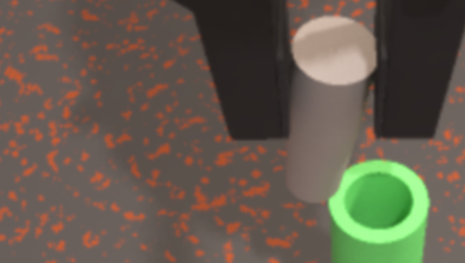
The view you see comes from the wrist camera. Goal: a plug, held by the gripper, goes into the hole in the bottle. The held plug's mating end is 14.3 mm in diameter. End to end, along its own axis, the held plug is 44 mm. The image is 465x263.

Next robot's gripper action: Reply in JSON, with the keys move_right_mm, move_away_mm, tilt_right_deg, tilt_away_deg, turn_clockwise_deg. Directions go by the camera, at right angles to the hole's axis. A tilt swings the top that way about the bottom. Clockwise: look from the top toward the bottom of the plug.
{"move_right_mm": 14.0, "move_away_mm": -0.7, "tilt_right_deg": -7, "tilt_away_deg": 5, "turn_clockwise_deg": 0}
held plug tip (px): (313, 178)
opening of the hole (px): (378, 200)
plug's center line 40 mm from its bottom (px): (333, 63)
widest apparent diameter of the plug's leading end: 56 px
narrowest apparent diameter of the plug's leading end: 48 px
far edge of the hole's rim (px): (377, 172)
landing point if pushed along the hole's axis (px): (314, 198)
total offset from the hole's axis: 14 mm
